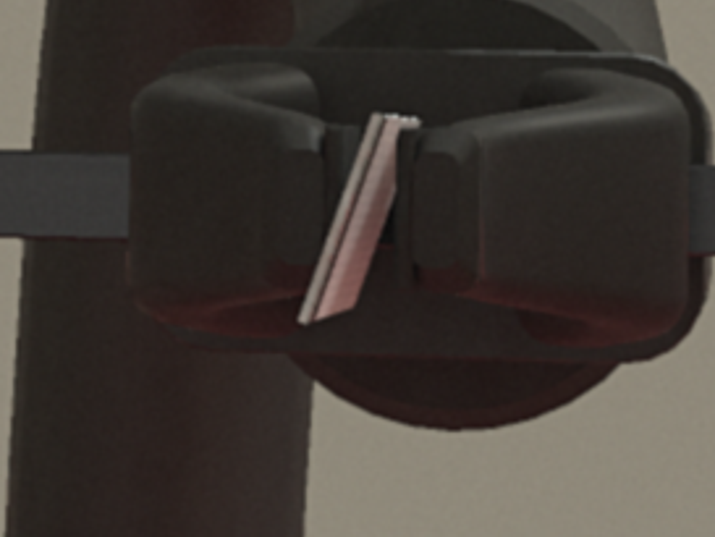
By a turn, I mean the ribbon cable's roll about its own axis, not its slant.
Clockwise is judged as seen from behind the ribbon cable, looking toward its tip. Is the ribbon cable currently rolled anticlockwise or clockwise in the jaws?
anticlockwise

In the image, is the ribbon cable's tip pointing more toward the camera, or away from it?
toward

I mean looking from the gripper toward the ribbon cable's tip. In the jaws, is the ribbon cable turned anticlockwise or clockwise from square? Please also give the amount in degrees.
18.7 degrees anticlockwise

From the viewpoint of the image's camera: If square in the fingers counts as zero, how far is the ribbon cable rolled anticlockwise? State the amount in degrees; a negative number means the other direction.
-18.7

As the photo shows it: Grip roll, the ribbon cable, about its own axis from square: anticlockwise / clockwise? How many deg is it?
18.7 degrees clockwise
